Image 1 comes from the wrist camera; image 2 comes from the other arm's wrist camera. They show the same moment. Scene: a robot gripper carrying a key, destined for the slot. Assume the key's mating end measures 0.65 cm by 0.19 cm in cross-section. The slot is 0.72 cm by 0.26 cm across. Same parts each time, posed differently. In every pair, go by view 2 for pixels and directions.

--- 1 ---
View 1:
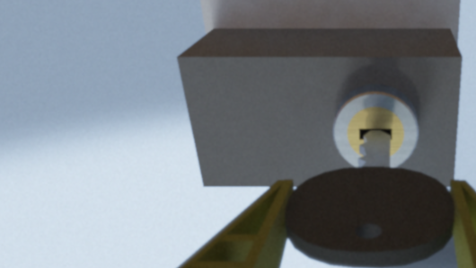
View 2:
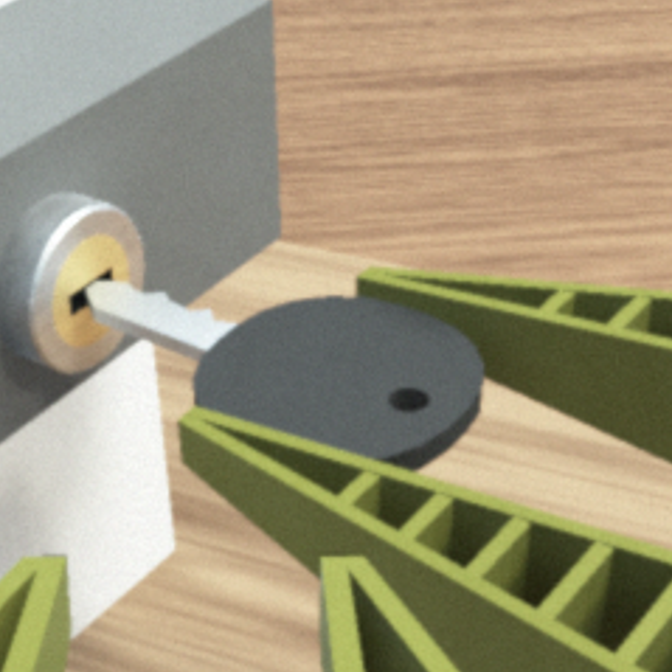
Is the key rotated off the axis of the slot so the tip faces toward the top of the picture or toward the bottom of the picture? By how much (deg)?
0°

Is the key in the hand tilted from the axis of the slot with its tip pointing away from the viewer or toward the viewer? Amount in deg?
0°

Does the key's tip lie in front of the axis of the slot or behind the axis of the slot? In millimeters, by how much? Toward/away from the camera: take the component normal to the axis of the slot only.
0.0 mm

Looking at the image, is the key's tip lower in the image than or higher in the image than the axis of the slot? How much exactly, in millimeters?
0.0 mm
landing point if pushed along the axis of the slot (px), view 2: (91, 291)
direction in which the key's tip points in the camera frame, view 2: [-0.80, -0.39, 0.46]
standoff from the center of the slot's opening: 0.1 mm

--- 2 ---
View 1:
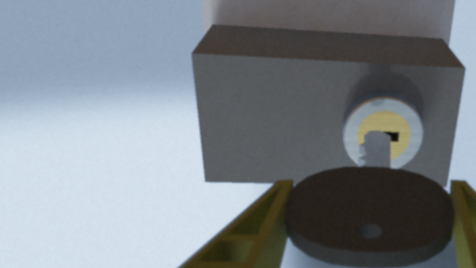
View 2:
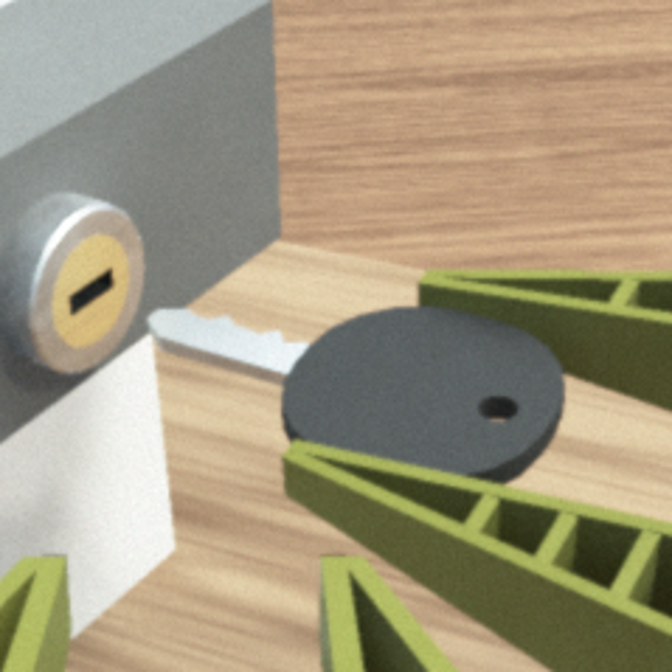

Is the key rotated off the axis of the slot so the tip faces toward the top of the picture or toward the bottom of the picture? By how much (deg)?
down, 4°

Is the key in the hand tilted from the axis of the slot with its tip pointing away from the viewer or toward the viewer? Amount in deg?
toward, 5°

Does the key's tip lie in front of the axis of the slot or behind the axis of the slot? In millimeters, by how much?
behind, 4.0 mm

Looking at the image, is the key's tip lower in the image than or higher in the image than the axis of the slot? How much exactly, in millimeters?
lower, 0.6 mm
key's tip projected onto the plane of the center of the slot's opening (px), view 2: (110, 305)
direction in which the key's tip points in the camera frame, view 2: [-0.87, -0.32, 0.38]
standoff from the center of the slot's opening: 6.2 mm

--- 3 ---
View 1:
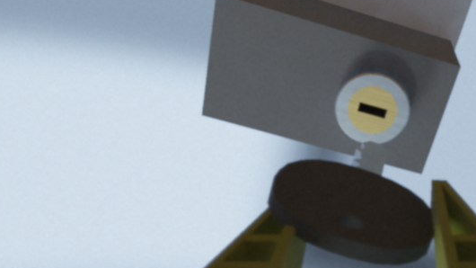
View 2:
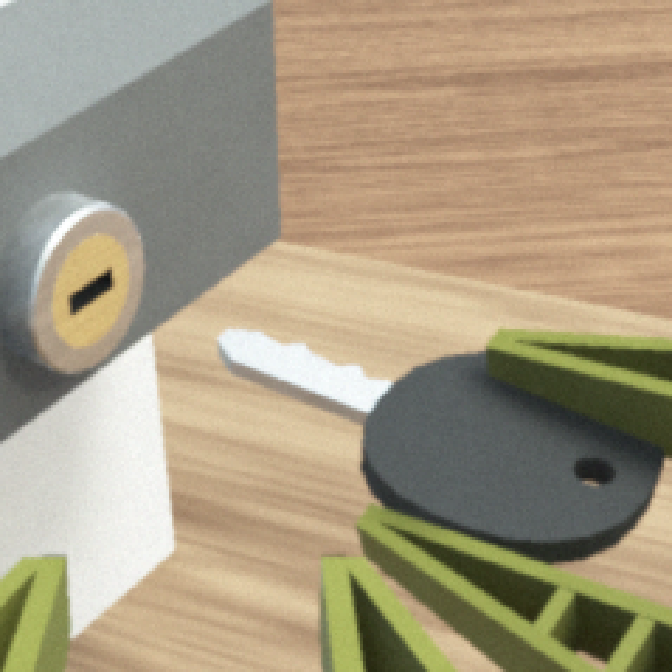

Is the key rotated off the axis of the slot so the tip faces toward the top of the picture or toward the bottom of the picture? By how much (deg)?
0°

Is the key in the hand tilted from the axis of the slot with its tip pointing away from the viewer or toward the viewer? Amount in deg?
toward, 7°

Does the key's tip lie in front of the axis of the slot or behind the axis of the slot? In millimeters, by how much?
in front, 1.4 mm
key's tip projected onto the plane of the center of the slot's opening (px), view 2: (83, 288)
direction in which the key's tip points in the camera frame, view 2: [-0.85, -0.39, 0.34]
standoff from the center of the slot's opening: 19.0 mm
